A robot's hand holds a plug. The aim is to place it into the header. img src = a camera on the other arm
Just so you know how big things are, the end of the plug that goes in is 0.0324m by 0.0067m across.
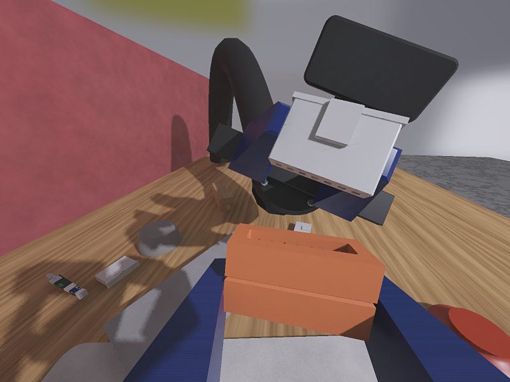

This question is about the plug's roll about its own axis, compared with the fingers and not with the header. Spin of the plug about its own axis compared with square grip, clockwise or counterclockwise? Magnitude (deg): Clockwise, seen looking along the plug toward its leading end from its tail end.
12 deg clockwise
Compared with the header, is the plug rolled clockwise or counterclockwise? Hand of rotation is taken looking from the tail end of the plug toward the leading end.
Clockwise
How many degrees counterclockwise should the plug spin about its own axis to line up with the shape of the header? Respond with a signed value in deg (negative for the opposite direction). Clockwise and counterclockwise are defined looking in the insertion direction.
10
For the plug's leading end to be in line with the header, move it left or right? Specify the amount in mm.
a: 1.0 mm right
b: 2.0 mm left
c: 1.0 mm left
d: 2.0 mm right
b
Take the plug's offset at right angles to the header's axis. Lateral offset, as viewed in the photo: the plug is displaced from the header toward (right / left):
Right
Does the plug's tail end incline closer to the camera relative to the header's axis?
No
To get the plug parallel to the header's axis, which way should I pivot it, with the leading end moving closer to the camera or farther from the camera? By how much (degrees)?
16 deg farther
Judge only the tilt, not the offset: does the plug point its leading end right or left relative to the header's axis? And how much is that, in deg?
14 deg left
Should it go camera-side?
Yes.
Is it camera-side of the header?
No.
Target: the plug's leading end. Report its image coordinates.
(314, 177)
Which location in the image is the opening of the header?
(298, 240)
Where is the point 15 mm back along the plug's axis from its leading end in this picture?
(332, 135)
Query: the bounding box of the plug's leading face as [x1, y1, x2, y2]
[267, 158, 373, 198]
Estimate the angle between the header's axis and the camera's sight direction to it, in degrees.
67
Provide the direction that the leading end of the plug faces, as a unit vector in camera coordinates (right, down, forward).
[-0.41, 0.91, -0.04]
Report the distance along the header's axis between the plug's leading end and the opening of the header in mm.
19.9 mm
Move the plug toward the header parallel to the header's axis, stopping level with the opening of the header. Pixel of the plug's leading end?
(305, 236)
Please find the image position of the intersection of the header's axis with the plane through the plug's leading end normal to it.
(307, 178)
